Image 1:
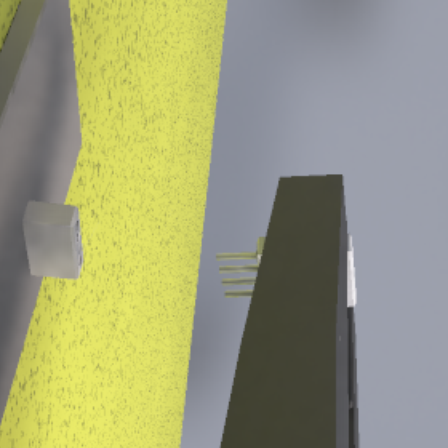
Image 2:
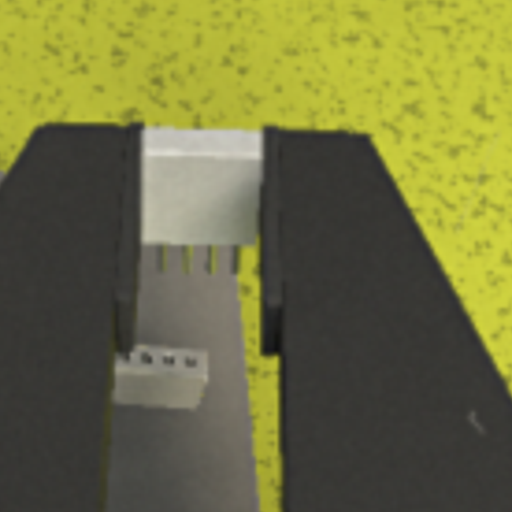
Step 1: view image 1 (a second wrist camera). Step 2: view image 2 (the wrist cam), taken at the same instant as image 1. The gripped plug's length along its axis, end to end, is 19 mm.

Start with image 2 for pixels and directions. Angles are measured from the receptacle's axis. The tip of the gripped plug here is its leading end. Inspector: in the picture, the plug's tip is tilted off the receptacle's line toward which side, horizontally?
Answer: Right
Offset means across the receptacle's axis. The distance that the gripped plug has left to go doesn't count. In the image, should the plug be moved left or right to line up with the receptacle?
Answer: Left
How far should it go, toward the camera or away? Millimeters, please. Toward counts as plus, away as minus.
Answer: -2.8 mm
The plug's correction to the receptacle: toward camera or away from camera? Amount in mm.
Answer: Away from camera, 2.8 mm.
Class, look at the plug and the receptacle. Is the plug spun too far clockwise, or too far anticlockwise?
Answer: clockwise
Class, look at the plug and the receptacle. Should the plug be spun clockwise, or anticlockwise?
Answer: anticlockwise
